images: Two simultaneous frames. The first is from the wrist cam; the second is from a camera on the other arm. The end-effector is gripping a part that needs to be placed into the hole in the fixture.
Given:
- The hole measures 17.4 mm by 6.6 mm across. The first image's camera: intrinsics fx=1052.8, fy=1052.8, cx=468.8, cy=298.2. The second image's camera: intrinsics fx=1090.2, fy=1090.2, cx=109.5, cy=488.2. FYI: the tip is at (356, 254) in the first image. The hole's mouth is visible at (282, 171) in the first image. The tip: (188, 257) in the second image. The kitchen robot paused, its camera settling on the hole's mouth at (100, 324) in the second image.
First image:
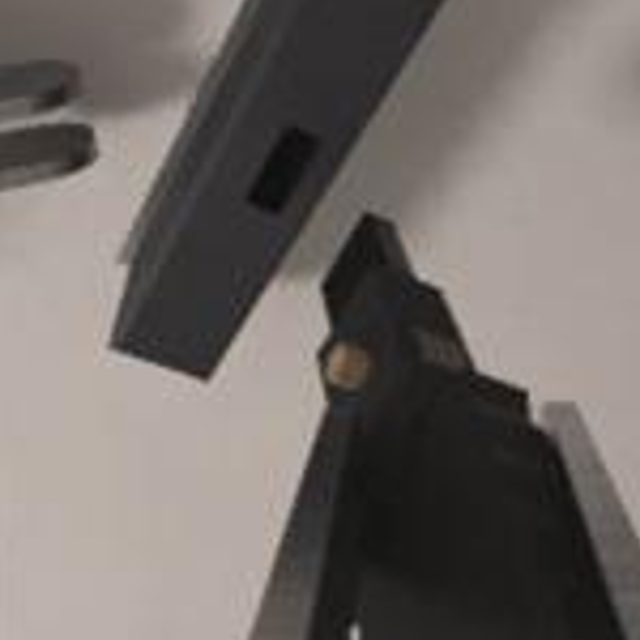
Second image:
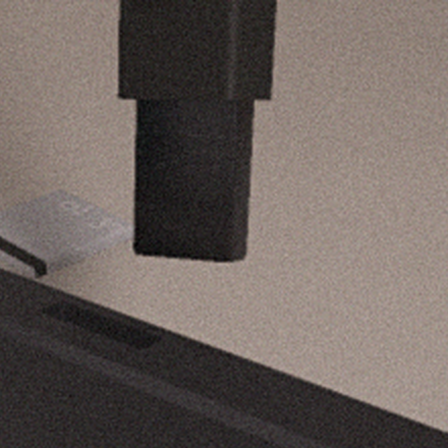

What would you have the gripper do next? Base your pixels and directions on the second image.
Swing the part's rear end 9° to the right and 10° toward the viewer, pivoting on its tip. Twist it 2° anticlockwise, as seen from its rear end. Move the part 10.8 mm to the left and 12.1 mm toward the viewer. Then push it straight in.

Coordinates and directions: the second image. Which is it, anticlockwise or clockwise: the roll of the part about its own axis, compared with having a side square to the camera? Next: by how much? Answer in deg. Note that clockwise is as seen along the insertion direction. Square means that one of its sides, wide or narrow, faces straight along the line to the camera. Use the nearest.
30° clockwise

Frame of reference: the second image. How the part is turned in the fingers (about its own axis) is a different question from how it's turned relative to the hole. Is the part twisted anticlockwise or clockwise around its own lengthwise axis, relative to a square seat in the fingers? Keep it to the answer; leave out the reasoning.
clockwise
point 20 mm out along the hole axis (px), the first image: (274, 246)
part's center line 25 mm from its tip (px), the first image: (383, 337)
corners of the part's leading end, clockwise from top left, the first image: (364, 210), (393, 222), (347, 297), (319, 286)
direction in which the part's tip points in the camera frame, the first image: [-0.25, -0.52, 0.82]
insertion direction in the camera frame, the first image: [-0.07, -0.66, 0.75]
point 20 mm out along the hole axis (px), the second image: (123, 182)
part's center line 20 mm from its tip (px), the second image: (193, 113)
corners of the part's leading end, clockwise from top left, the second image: (133, 255), (153, 252), (245, 259), (227, 263)
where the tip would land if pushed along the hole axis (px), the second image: (178, 310)
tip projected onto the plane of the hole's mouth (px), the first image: (356, 225)

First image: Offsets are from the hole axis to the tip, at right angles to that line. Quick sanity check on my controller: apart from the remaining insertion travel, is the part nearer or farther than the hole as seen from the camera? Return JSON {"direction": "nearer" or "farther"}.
{"direction": "farther"}

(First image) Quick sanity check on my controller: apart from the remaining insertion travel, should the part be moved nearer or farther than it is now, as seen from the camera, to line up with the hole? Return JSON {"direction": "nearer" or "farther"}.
{"direction": "nearer"}
